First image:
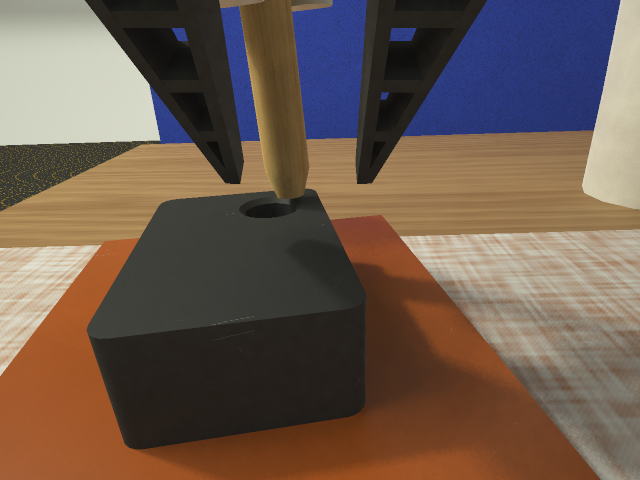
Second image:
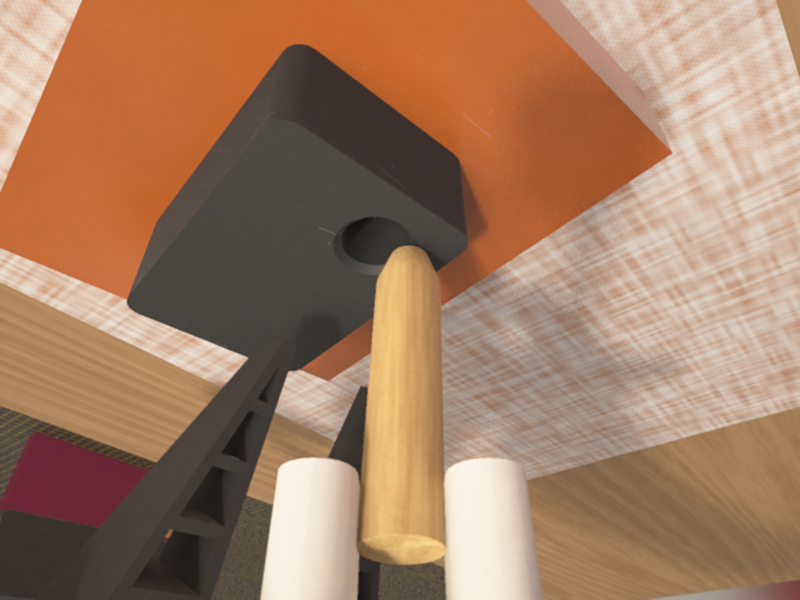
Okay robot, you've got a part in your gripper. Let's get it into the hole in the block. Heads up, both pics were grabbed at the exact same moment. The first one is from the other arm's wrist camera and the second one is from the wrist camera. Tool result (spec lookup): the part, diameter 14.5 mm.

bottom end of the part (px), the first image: (290, 194)
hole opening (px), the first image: (270, 206)
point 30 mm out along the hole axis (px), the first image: (261, 110)
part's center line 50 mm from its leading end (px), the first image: (268, 27)
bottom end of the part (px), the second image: (409, 259)
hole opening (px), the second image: (375, 247)
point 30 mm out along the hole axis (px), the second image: (371, 355)
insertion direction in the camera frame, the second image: [0.00, -0.78, 0.63]
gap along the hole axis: 2 mm
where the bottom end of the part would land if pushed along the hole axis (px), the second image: (409, 252)
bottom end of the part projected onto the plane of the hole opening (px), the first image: (291, 201)
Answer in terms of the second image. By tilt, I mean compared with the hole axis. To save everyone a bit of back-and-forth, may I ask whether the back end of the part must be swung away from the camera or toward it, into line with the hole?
Away
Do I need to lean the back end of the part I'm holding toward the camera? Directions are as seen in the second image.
No.
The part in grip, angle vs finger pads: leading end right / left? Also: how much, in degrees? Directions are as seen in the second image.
right, 1.7°
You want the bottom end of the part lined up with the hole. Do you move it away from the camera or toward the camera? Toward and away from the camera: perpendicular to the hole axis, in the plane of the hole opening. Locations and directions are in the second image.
toward
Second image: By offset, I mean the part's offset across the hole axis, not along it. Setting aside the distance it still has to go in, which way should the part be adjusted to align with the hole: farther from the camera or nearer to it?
Nearer
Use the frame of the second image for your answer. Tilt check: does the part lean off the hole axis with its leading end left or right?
right
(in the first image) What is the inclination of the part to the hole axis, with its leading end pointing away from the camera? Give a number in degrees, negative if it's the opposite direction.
-1.1
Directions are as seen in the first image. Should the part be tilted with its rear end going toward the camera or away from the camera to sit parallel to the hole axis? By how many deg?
toward, 1.1°
